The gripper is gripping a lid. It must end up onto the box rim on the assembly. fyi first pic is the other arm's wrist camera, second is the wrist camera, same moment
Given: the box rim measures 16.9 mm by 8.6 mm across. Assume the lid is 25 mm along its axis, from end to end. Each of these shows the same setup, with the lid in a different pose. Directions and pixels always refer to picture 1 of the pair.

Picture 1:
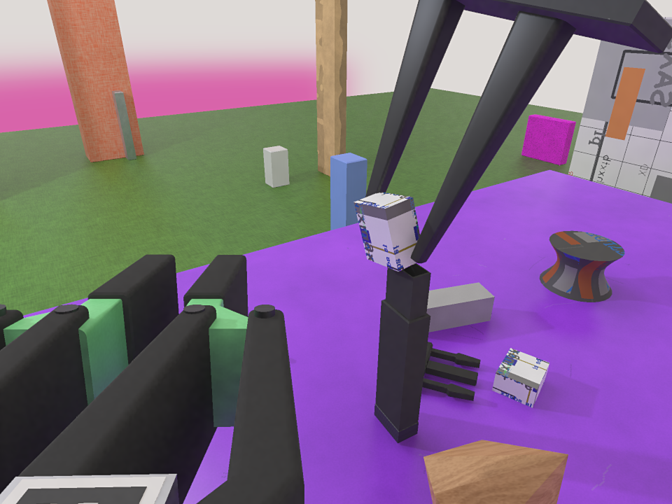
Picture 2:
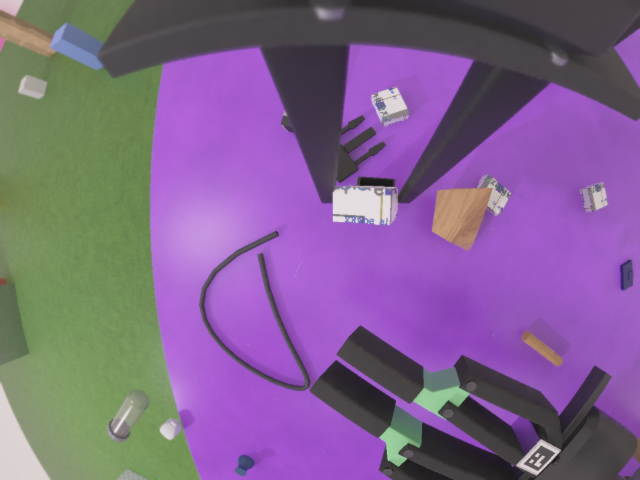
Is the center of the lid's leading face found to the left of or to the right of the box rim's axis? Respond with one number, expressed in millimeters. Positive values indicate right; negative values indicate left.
-5.7
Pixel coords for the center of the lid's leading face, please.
(394, 259)
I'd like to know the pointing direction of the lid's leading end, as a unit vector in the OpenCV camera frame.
[0.23, 0.91, 0.35]

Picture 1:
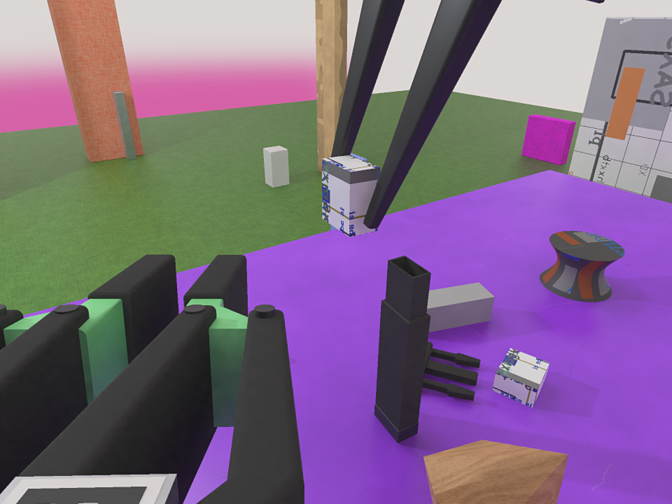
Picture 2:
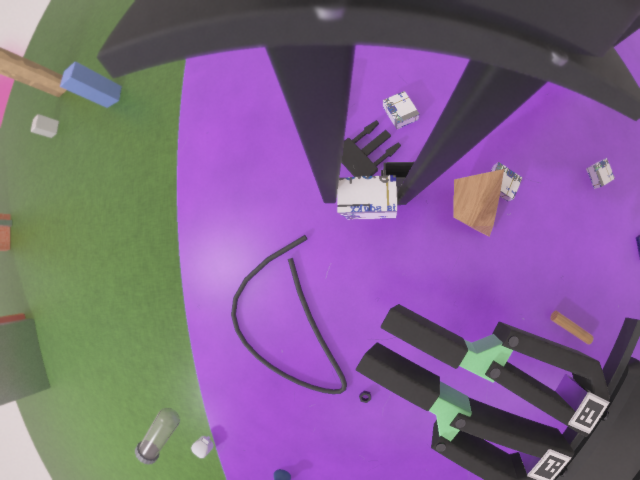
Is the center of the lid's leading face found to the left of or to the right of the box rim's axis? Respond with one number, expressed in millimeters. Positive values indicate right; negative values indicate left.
-24.3
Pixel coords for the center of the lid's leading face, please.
(349, 225)
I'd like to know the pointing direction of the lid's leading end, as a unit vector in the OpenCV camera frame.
[0.00, 0.90, 0.43]

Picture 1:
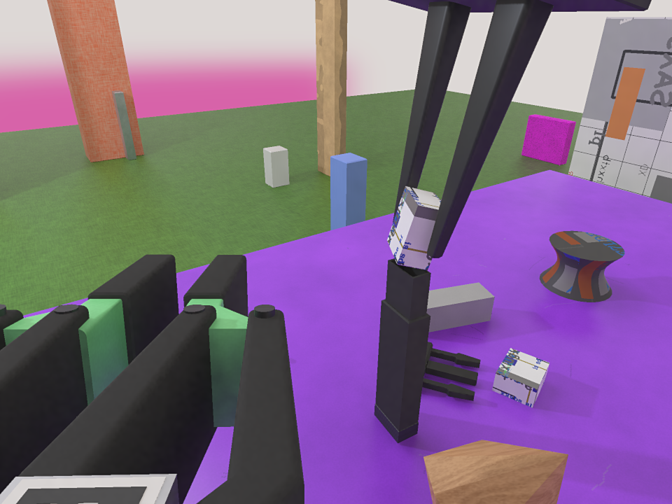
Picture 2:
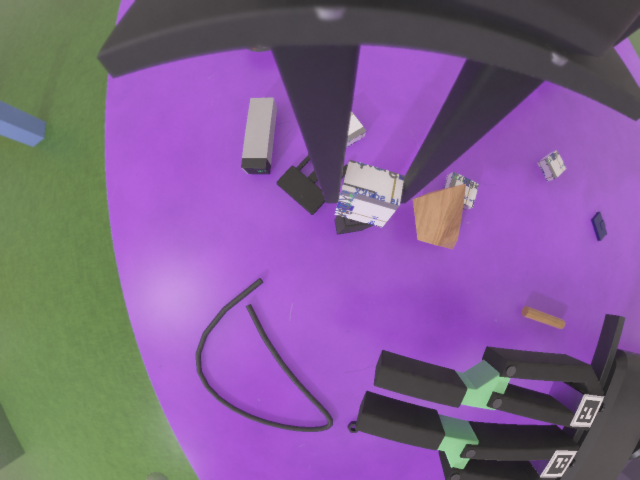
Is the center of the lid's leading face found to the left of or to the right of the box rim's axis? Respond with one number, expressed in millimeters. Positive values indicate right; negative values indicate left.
-1.4
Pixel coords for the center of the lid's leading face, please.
(406, 255)
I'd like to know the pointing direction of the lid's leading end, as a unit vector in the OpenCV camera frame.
[-0.25, 0.87, 0.42]
